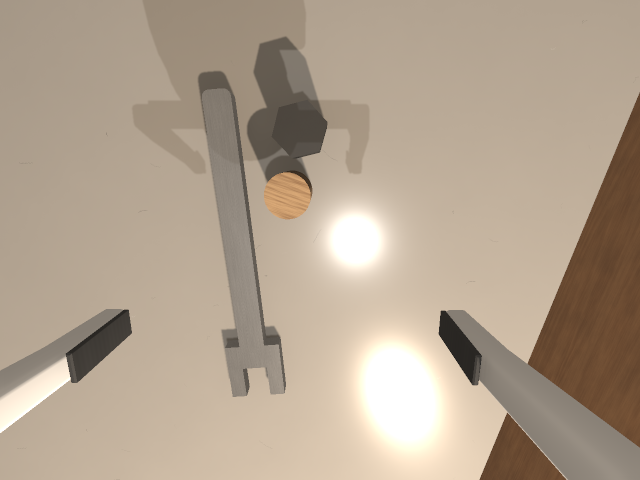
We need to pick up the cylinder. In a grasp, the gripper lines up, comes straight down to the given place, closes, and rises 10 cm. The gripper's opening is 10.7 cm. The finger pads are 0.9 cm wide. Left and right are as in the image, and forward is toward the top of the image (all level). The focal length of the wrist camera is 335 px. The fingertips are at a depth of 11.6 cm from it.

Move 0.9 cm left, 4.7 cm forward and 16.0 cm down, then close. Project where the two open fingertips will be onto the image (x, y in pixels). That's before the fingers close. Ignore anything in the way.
(225, 169) and (363, 169)

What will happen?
A finger catches its edge, and pushes it aside.

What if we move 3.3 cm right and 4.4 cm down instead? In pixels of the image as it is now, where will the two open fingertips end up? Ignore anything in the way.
(251, 278) and (477, 278)

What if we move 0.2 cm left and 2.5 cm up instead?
(73, 363) and (462, 365)

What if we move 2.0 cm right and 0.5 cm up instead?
(181, 327) and (503, 328)

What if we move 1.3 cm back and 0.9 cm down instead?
(148, 341) and (428, 343)

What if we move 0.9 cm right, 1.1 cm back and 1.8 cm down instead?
(179, 325) and (443, 326)

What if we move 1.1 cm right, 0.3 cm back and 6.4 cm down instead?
(218, 269) and (418, 270)
